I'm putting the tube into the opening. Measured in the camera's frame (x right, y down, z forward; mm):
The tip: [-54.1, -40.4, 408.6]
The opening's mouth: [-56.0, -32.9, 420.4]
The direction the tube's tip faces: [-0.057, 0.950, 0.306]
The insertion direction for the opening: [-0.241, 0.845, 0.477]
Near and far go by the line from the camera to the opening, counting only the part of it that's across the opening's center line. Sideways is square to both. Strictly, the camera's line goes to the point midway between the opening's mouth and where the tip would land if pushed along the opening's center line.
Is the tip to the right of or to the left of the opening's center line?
left
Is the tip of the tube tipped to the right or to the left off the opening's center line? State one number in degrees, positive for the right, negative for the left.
10
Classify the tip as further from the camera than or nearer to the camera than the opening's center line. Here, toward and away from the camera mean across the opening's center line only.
nearer
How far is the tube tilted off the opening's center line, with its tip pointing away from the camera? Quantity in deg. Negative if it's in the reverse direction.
-12
